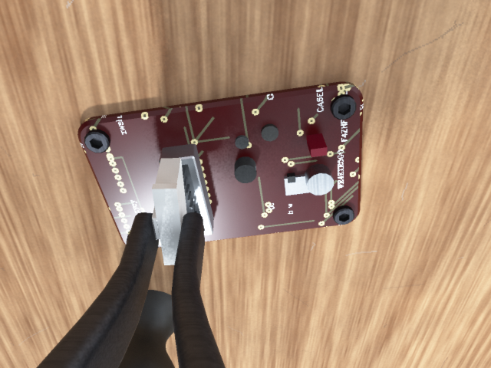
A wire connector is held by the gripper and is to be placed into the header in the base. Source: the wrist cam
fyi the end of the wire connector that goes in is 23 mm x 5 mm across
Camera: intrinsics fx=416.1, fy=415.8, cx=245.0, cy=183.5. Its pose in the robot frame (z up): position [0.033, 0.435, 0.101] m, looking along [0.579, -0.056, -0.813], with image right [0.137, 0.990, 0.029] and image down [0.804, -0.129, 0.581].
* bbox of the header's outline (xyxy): [167, 164, 205, 233]
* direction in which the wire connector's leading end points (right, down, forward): [-0.04, -0.59, 0.81]

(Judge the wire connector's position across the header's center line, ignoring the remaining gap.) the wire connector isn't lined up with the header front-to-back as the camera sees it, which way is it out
forward, toward the camera

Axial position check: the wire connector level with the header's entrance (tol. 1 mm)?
yes
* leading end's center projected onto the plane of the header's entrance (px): (175, 192)
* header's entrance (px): (187, 200)
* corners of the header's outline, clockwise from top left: (167, 166), (187, 164), (205, 230), (187, 233)

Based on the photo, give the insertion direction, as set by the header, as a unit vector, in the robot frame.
[0.00, 0.00, -1.00]

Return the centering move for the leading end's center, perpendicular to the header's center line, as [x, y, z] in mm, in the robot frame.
[3.4, 2.5, 0.0]
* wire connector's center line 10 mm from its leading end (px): (171, 218)

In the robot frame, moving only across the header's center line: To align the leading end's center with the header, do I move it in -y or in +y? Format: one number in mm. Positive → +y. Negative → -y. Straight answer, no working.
2.5

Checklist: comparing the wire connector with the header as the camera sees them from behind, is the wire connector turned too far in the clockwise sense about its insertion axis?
Yes

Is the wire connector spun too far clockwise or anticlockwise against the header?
clockwise
